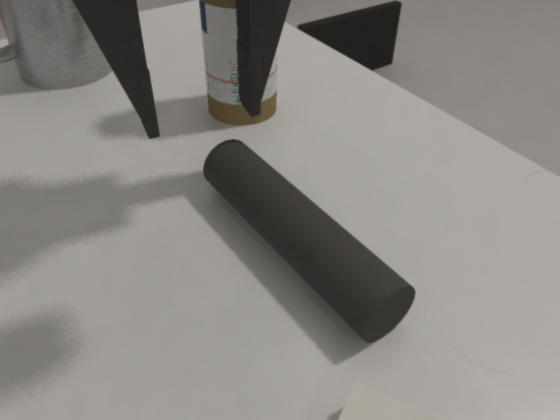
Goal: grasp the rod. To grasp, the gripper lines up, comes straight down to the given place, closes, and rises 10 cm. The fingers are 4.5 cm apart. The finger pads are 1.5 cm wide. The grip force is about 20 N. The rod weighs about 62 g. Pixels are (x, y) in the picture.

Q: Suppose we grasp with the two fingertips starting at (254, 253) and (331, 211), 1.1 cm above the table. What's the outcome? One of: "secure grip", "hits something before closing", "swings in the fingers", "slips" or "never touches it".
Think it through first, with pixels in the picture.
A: Way in: clear.
The fingers overlap it by 1.7 cm from their tips.
Width at the pads: 2.7 cm
Once gripped, the pads press on it head-on.
Weight: about 62 g
Center of mass: (294, 226), 0.1 cm horizontally from the middle of where it's gripped
The pads can hold that.
Answer: secure grip
